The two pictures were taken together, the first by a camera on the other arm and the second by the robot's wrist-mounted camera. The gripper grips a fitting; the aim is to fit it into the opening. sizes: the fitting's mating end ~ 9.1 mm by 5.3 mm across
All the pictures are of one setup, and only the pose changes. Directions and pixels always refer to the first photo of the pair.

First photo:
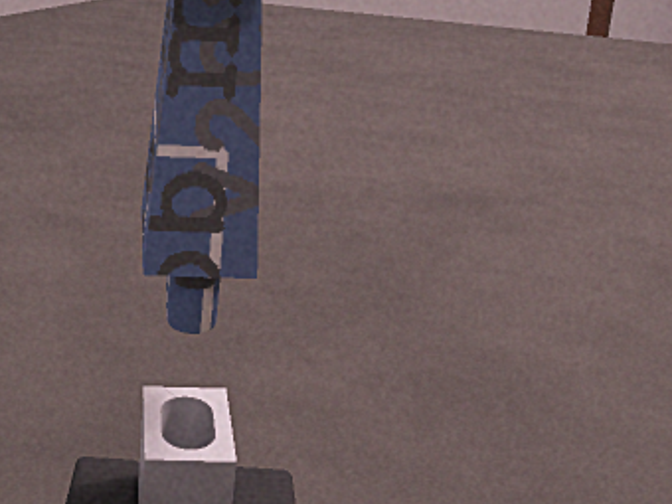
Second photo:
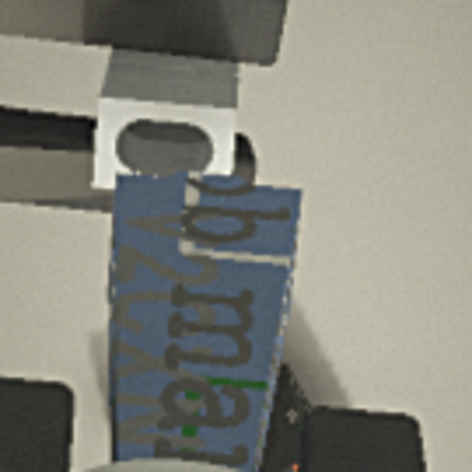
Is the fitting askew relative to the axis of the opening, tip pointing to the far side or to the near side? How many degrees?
0.0°
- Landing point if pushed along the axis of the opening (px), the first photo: [184, 397]

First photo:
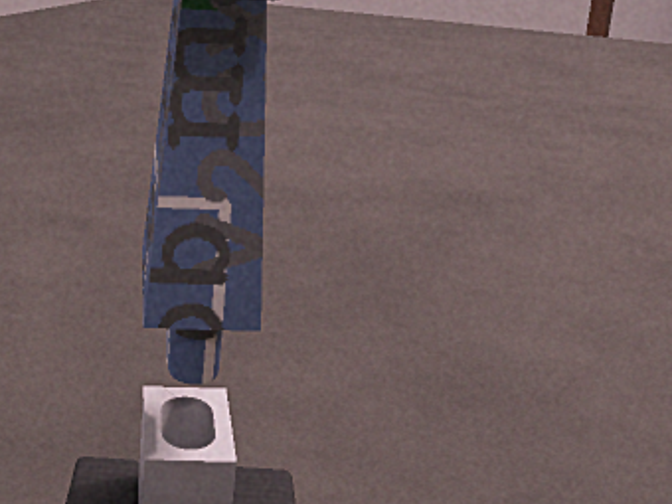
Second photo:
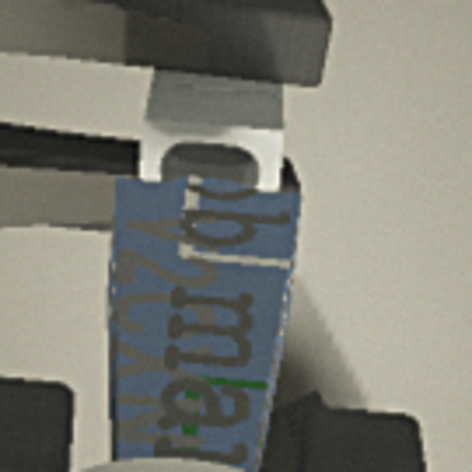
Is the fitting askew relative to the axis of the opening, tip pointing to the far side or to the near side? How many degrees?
0.0°
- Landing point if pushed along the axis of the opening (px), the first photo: [187, 422]

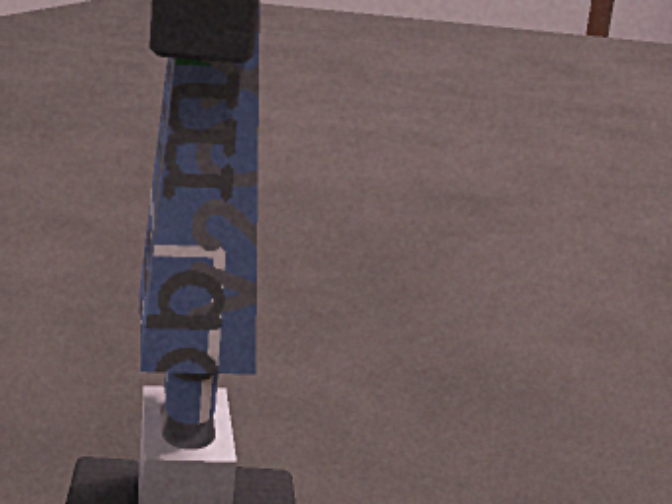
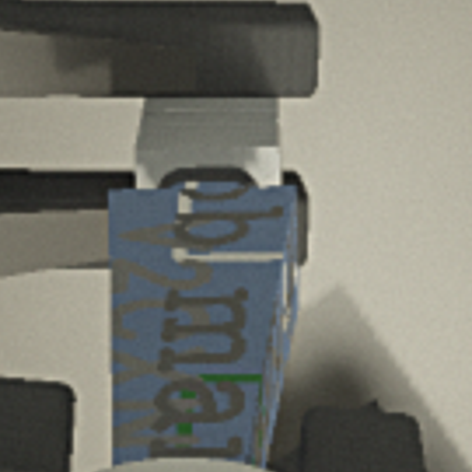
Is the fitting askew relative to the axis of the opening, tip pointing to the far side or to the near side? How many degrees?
Far side, 0.1°
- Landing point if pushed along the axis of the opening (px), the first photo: [187, 421]

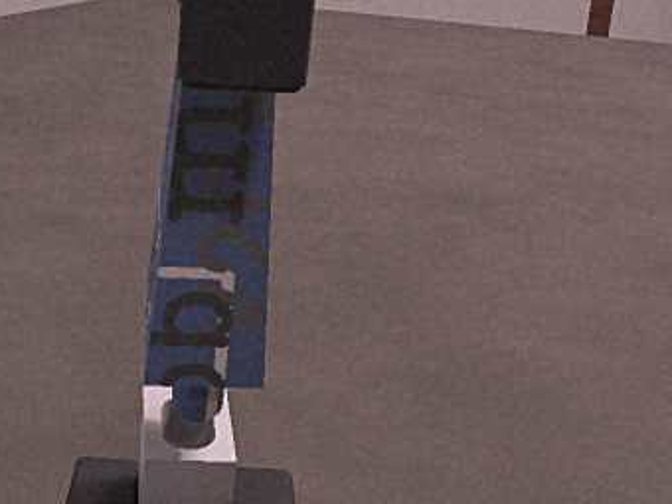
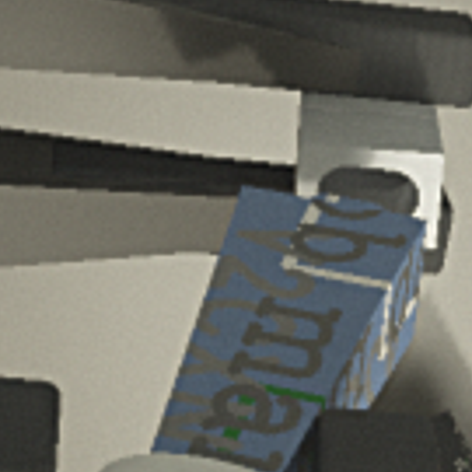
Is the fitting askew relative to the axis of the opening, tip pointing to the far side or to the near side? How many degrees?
Far side, 11.2°
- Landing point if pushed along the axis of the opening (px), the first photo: [193, 433]

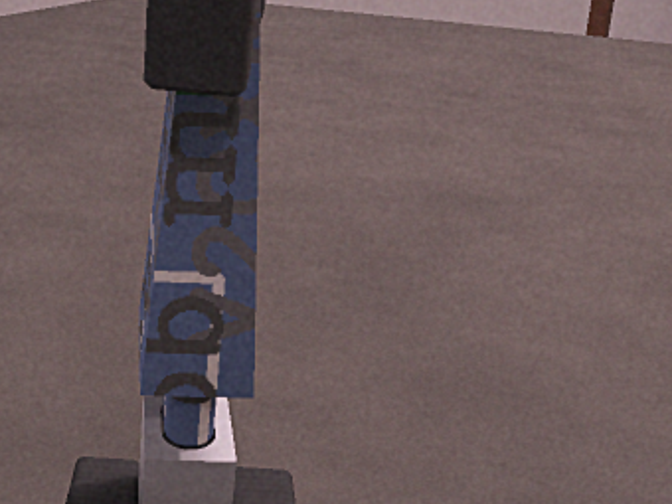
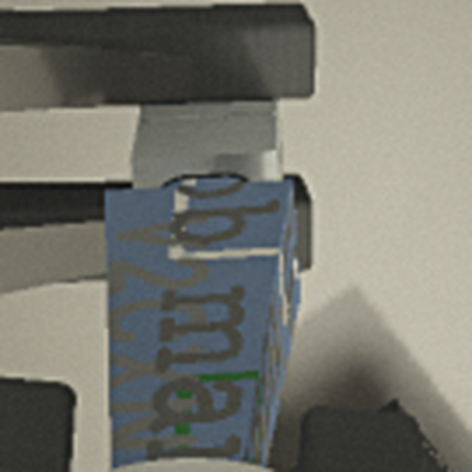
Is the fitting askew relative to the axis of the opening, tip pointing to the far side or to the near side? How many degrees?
Far side, 0.1°
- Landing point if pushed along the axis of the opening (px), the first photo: [187, 422]

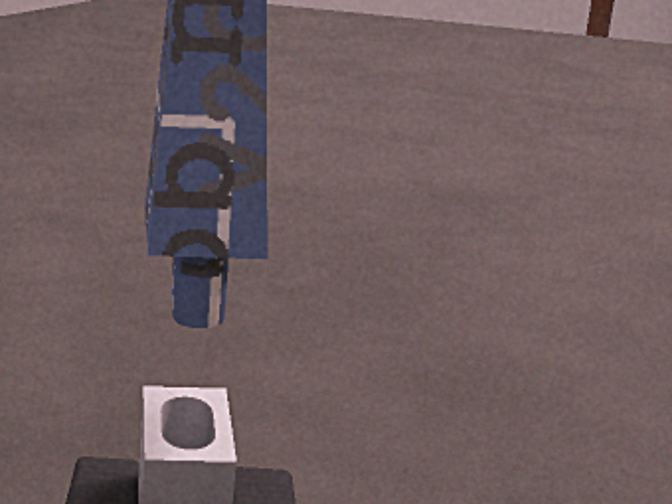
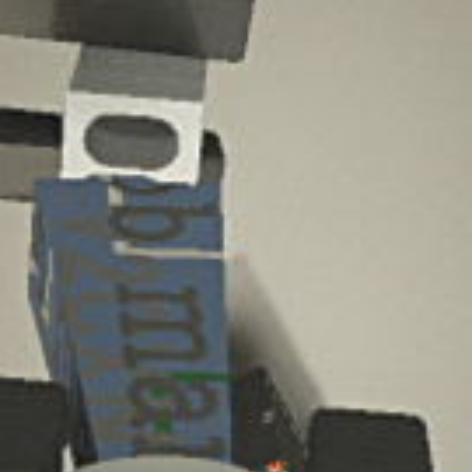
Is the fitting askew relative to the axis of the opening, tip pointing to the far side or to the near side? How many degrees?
Near side, 8.0°
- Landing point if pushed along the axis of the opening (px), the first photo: [188, 423]
